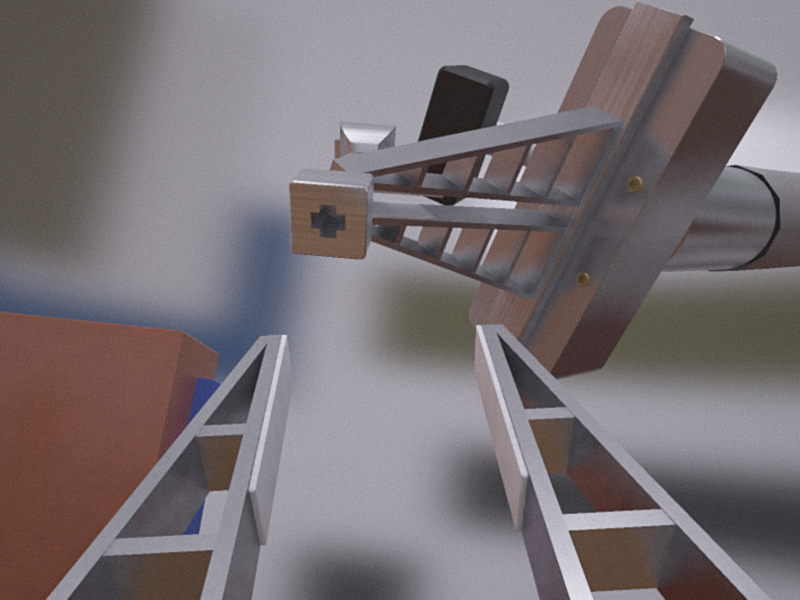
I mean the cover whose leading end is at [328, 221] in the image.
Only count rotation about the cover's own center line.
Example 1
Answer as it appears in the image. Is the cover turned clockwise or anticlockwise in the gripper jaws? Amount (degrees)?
anticlockwise, 15 degrees
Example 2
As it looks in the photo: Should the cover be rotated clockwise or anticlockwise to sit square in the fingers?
clockwise
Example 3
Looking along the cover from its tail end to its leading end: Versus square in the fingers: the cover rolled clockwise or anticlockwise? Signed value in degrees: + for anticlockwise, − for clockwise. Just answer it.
-15
